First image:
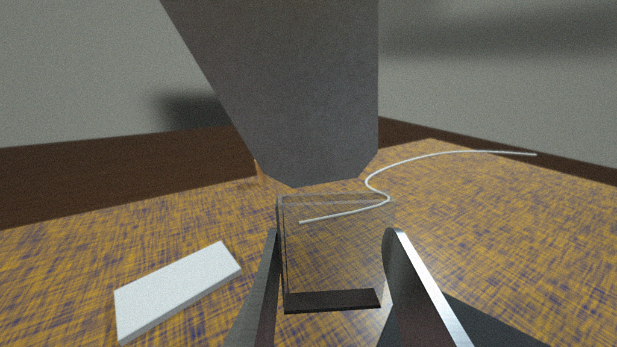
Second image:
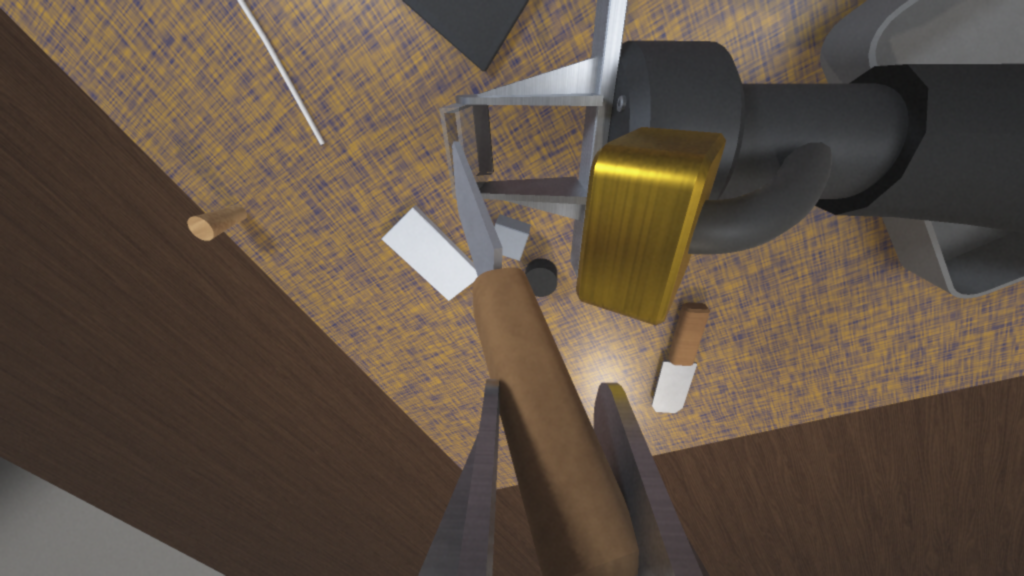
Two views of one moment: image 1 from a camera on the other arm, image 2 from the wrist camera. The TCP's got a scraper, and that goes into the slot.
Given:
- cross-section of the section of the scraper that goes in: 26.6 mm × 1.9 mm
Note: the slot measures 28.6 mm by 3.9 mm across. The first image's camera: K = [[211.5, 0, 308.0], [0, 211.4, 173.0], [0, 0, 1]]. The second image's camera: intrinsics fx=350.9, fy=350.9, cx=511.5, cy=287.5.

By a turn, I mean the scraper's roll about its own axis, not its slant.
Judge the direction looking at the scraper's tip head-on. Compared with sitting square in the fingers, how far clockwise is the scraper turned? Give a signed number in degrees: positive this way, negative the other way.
-1.7
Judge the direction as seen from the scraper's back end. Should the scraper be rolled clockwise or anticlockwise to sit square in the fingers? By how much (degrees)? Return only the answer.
1.7 degrees anticlockwise
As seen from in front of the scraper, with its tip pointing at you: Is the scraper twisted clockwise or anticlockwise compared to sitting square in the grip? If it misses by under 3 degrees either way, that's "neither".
neither
